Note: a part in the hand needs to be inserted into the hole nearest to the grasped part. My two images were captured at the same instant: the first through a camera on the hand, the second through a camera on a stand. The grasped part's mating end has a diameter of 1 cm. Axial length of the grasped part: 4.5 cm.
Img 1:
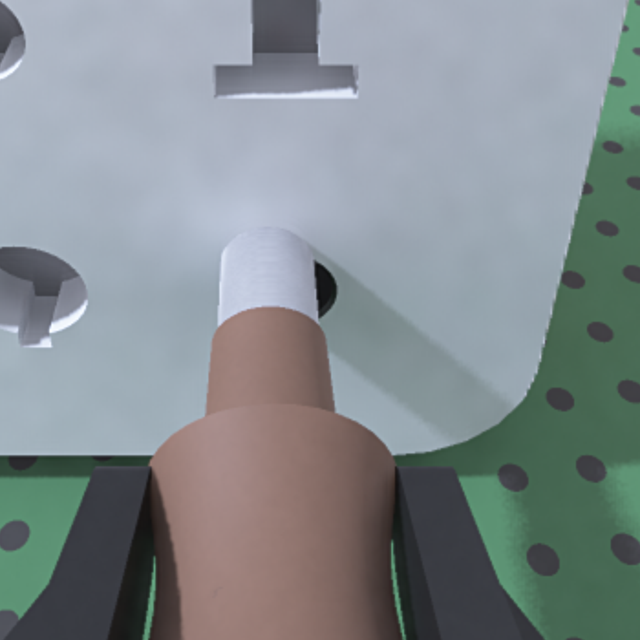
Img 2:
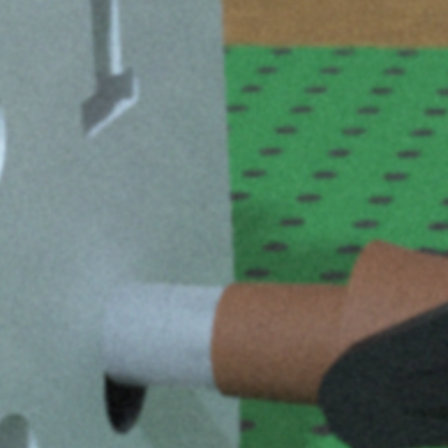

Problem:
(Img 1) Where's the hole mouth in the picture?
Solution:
[284, 292]
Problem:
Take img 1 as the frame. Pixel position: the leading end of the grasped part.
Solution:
[267, 259]
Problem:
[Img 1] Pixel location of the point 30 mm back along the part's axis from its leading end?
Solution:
[273, 533]
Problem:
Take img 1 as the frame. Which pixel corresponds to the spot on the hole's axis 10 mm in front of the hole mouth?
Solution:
[284, 367]
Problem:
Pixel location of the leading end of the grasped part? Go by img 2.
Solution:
[119, 332]
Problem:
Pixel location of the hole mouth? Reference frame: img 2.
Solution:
[127, 375]
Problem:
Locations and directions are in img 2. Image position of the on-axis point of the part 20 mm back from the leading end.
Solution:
[312, 345]
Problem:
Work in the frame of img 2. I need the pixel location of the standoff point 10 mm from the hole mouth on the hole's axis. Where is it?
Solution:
[220, 384]
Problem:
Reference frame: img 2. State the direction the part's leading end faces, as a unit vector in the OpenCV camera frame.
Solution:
[-0.91, -0.09, 0.42]
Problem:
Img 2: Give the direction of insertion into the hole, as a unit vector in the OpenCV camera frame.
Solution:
[-0.90, -0.11, 0.43]
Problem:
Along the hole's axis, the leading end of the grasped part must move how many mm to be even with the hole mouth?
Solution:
0.3 mm
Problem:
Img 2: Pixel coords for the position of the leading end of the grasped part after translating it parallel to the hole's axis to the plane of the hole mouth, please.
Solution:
[116, 332]
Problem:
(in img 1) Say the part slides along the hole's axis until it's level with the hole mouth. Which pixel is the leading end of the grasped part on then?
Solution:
[267, 257]
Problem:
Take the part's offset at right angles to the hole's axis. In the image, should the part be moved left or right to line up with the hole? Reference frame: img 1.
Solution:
Right
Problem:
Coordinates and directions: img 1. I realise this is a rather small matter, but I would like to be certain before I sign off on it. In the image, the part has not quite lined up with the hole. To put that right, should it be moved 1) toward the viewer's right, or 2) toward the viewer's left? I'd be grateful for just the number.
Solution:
1
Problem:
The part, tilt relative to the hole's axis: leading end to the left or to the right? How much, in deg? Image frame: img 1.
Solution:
left, 1.3°
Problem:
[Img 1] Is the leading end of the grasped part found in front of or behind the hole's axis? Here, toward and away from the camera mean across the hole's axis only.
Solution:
in front
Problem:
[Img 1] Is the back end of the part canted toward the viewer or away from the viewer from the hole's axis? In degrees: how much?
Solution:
toward, 0.9°
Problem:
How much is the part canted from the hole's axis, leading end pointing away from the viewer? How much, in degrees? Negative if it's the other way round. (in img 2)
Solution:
-0.8
